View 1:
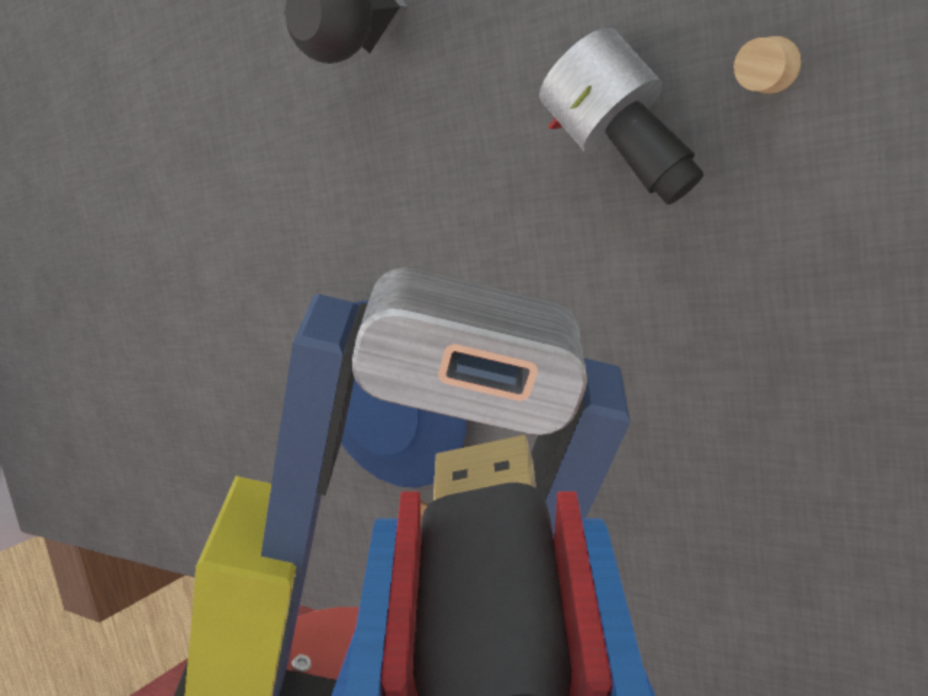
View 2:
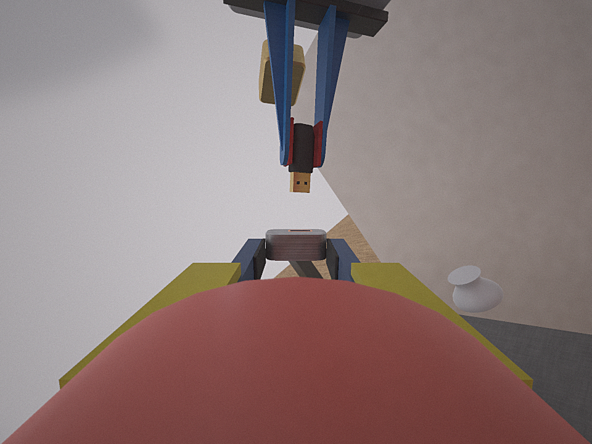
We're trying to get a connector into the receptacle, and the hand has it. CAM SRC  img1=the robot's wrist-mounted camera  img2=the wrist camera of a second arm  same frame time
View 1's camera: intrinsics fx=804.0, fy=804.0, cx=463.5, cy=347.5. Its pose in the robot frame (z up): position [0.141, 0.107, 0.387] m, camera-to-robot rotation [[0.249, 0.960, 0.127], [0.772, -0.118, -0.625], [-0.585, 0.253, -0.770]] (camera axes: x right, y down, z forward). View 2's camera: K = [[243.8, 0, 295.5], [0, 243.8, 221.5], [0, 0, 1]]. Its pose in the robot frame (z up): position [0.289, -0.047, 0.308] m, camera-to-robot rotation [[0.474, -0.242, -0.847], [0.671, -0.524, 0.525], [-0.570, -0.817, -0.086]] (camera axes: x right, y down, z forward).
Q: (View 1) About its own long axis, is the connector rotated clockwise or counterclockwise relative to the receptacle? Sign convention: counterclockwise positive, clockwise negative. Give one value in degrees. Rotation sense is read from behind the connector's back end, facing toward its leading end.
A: 29
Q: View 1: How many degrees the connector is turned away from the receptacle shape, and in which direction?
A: 29° counterclockwise
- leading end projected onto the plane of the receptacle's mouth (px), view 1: [488, 364]
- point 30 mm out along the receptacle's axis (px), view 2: [300, 181]
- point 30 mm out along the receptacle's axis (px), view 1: [482, 499]
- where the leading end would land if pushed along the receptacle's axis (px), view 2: [299, 230]
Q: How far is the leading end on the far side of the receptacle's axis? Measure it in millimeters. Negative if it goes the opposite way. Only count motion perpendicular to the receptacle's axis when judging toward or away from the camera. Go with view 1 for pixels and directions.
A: -2
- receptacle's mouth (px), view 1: [487, 372]
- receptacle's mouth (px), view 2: [300, 230]
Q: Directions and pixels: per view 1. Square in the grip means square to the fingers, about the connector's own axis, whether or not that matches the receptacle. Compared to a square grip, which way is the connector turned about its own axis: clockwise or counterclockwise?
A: counterclockwise
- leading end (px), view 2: [299, 192]
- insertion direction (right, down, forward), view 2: [0.00, 0.99, 0.14]
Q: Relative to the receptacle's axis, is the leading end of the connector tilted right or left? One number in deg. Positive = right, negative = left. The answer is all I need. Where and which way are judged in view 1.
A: -3
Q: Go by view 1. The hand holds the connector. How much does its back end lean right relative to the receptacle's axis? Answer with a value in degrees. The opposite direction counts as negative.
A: 3
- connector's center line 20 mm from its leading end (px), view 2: [301, 159]
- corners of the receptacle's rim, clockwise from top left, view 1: [452, 350], [531, 368], [522, 395], [444, 377]
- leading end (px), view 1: [484, 456]
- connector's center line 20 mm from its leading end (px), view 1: [488, 568]
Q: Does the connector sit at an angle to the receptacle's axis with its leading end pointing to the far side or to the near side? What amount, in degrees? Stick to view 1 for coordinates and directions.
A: far side, 1°
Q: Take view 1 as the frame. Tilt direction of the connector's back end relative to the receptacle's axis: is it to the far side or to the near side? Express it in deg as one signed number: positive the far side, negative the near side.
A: -1
